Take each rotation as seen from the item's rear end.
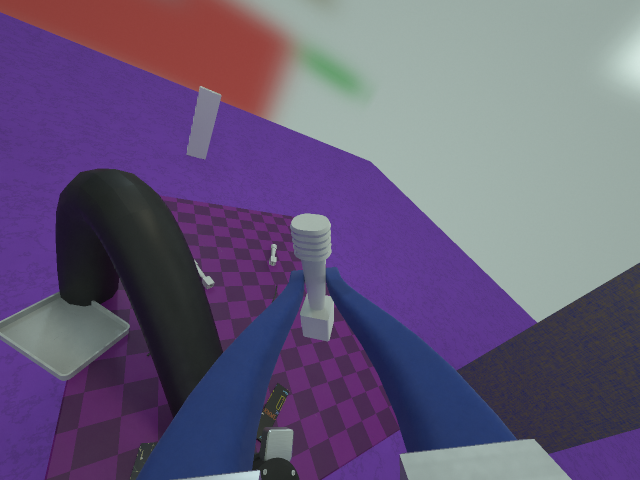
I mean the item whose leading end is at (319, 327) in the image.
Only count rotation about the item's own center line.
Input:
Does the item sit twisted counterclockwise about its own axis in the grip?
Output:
No
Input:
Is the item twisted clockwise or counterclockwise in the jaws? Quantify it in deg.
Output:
Clockwise, 18°
